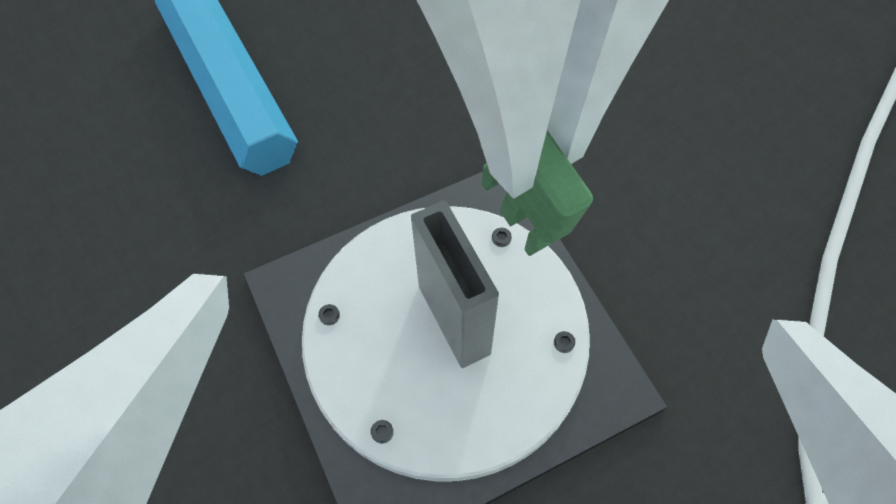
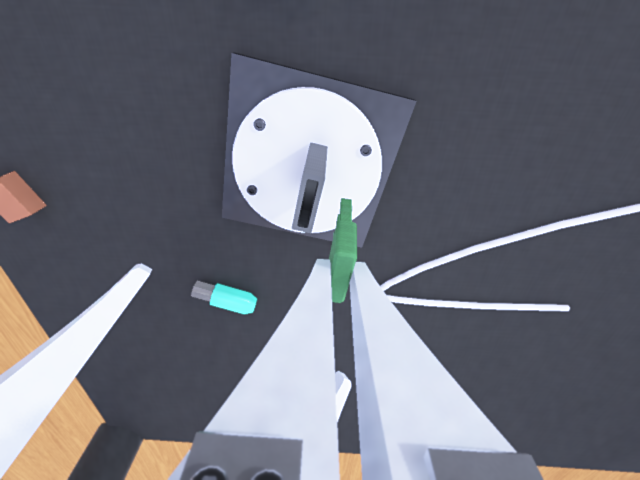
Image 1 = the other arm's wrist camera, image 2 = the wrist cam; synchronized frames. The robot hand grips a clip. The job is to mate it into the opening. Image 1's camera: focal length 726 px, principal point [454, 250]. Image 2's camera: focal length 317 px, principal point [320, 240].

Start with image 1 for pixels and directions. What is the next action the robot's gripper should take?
Tilt the clip's tail end 6° to the left and 8° away from the viewer, pivoting on its leading end. Roll it 5° clockwise, as seen from its tail end. Move the clip 13.8 mm to the left and 8.8 mm toward the viewer. Then push it straight in.
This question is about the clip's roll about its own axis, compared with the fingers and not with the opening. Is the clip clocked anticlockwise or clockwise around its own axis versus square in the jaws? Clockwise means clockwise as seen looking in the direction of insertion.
clockwise
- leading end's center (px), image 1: [512, 214]
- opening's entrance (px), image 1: [453, 253]
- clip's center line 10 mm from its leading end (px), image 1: [519, 199]
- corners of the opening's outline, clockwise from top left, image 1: [422, 218], [441, 210], [487, 290], [467, 300]
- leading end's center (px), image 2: [342, 218]
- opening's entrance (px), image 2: [307, 204]
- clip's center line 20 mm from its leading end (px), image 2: [340, 249]
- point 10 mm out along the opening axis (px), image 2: [305, 215]
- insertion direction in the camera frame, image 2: [0.05, -0.56, 0.83]
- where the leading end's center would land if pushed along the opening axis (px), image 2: [342, 211]
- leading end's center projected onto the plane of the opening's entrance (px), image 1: [511, 226]
